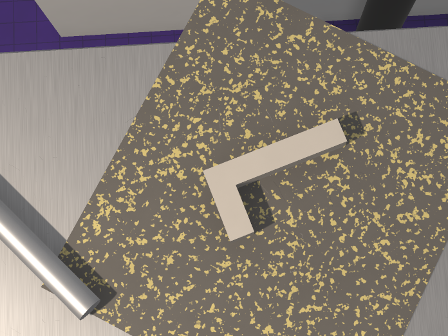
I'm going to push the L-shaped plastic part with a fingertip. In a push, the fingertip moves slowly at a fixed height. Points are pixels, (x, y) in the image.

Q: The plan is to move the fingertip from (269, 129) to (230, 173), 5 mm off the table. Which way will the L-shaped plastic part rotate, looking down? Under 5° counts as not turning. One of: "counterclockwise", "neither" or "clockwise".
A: counterclockwise
